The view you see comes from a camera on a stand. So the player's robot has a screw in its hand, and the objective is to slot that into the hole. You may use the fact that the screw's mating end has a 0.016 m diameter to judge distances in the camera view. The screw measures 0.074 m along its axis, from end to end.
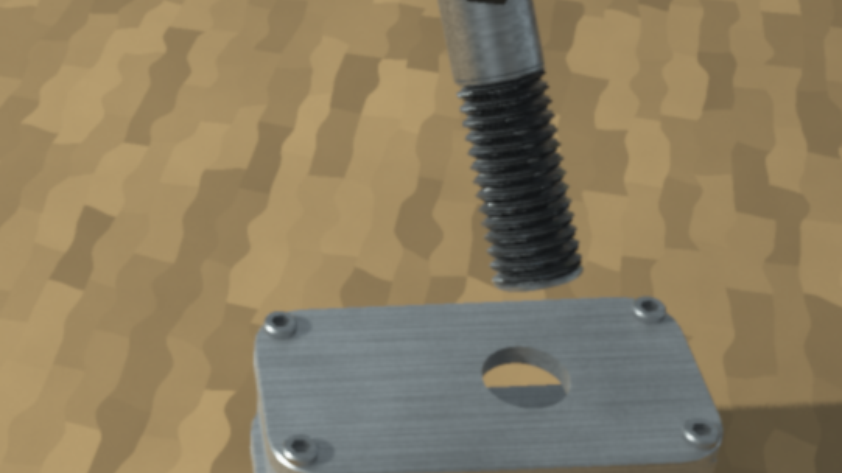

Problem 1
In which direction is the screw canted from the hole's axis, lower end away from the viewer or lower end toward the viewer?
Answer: toward
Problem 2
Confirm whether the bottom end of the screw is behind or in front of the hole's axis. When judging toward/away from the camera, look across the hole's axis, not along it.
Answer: in front
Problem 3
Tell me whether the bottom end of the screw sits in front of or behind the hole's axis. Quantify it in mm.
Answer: in front, 5 mm
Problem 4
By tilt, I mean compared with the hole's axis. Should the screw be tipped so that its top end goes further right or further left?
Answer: right
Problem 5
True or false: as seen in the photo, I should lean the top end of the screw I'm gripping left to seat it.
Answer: False
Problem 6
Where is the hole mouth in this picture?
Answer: (526, 376)
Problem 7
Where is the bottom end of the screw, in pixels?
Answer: (539, 279)
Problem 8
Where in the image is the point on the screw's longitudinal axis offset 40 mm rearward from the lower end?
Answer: (495, 55)
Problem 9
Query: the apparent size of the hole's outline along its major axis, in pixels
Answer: 90 px
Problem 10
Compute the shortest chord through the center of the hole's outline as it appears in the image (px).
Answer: 60 px
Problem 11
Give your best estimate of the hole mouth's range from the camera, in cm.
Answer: 31.3 cm
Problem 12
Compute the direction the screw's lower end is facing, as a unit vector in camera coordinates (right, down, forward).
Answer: [0.23, 0.96, 0.16]
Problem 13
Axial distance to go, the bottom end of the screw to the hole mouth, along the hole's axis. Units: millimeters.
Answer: 29 mm
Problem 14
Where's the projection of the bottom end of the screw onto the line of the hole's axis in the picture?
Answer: (548, 261)
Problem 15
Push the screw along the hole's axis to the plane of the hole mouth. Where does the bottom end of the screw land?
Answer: (517, 395)
